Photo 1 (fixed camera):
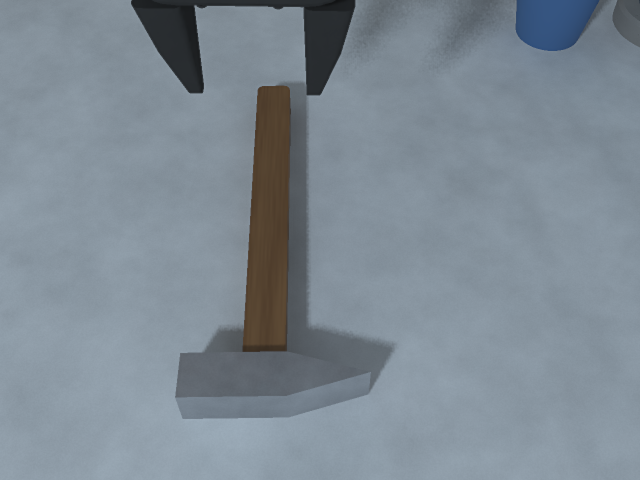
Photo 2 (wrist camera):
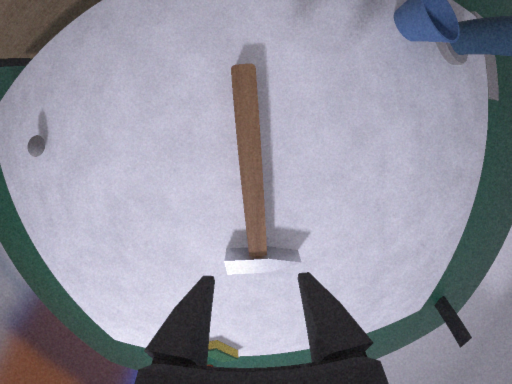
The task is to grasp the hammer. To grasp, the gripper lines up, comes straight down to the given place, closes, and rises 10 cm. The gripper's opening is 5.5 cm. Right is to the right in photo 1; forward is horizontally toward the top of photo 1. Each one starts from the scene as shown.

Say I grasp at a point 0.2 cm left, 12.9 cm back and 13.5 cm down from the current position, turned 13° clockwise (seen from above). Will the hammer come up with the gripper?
No

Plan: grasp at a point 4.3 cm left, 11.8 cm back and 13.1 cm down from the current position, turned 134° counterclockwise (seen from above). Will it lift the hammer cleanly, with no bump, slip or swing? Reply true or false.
false

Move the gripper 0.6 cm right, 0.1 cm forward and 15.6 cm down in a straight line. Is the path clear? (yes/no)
no
